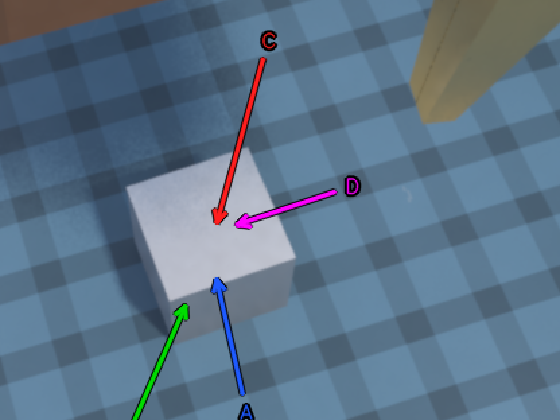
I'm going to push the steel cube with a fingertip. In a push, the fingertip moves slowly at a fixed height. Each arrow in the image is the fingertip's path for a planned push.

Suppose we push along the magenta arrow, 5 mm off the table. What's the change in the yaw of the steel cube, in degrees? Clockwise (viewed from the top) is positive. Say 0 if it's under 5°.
-7
